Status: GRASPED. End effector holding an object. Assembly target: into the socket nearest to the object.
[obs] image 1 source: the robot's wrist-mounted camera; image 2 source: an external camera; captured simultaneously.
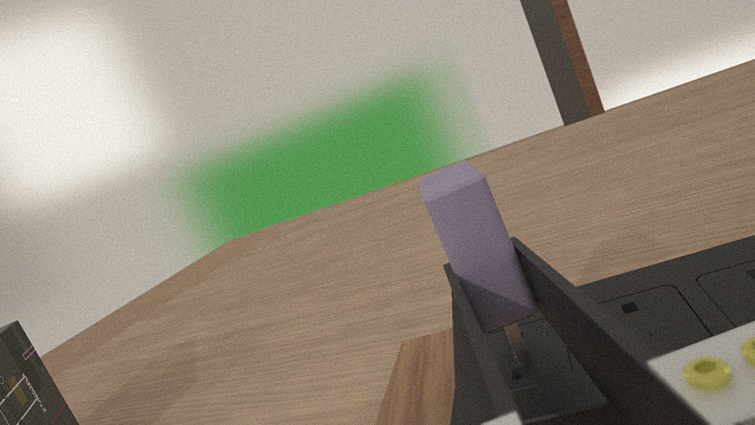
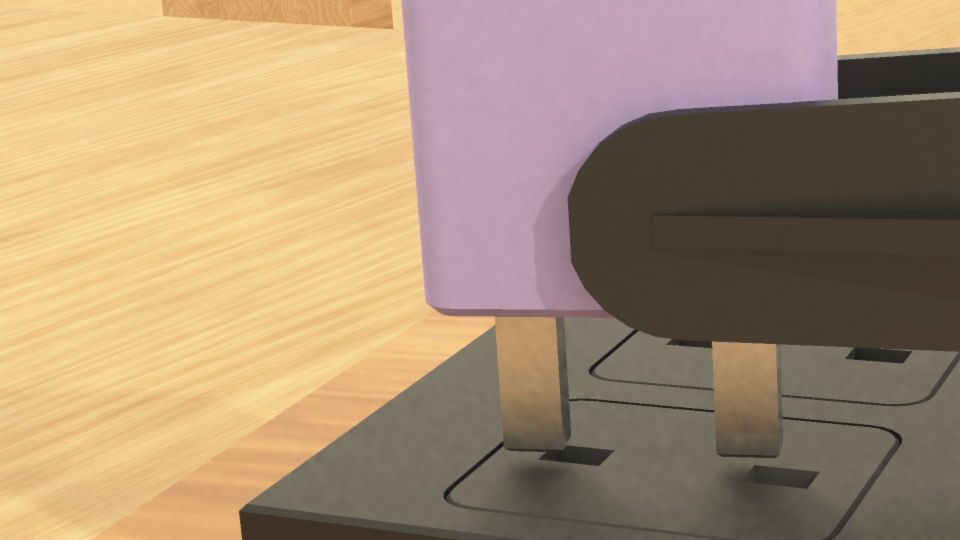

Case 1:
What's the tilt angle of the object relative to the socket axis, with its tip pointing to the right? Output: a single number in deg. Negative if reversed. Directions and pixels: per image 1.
1
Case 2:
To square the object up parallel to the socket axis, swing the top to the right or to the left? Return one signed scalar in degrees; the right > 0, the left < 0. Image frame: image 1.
1
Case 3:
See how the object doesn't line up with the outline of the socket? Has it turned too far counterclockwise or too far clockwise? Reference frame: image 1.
counterclockwise
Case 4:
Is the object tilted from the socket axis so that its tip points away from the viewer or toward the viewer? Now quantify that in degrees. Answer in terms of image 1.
0°
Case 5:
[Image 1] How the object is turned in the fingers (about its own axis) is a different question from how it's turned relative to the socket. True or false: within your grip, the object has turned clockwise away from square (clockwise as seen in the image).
True
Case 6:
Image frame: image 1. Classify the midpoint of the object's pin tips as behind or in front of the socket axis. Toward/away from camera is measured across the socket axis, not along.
behind
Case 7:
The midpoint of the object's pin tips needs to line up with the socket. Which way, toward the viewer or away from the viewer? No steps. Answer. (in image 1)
toward
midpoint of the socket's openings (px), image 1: (517, 354)
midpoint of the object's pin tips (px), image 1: (516, 345)
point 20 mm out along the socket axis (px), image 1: (496, 301)
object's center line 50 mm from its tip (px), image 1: (461, 212)
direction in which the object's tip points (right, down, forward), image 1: [0.40, 0.90, 0.18]
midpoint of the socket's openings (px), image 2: (676, 465)
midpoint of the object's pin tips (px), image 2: (642, 449)
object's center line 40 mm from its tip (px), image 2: (623, 65)
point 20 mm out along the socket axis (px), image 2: (667, 277)
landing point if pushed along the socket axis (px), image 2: (643, 461)
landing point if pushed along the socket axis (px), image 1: (518, 348)
